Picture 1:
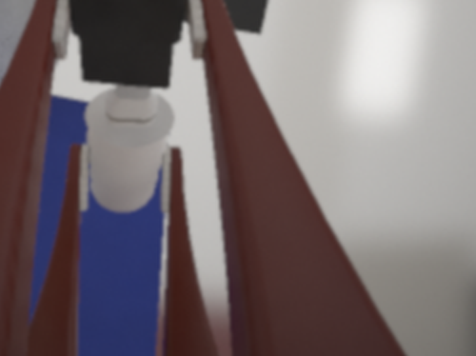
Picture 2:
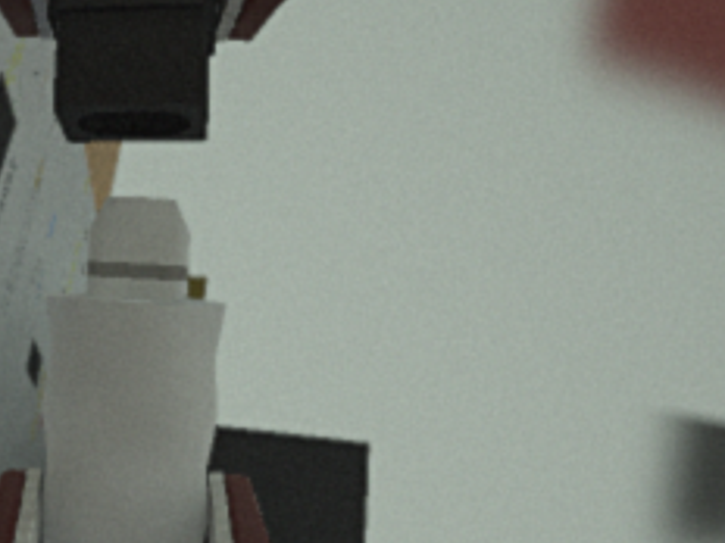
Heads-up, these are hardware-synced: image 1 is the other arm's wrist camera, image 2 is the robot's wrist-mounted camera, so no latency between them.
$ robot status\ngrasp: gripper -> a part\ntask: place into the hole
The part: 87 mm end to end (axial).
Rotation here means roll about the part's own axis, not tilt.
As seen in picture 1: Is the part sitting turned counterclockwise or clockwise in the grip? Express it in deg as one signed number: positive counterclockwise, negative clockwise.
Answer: 0

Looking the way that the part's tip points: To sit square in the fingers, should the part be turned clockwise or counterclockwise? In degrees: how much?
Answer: 0°
